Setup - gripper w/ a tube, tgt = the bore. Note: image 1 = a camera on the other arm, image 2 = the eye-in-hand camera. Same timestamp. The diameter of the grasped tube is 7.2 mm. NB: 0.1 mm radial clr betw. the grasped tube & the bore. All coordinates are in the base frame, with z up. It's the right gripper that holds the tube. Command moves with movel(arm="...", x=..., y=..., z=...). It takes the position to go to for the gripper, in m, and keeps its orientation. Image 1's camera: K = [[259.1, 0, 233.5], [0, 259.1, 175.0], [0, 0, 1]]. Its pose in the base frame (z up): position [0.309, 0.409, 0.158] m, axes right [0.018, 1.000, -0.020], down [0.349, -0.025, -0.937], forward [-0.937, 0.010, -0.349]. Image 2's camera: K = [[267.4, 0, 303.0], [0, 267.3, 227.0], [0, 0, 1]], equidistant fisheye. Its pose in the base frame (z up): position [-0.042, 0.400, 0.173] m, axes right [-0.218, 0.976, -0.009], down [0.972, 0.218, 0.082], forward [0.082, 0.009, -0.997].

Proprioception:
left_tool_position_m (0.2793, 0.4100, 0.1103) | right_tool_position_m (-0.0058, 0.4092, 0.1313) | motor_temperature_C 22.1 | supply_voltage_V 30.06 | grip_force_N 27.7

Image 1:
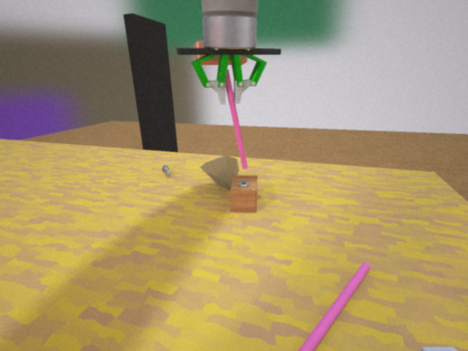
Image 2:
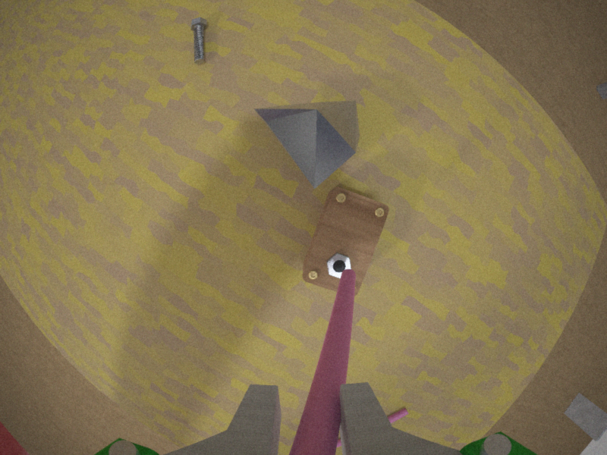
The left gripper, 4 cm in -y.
movel(arm="left", x=0.2793, y=0.3700, z=0.1103)
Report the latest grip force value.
27.7 N
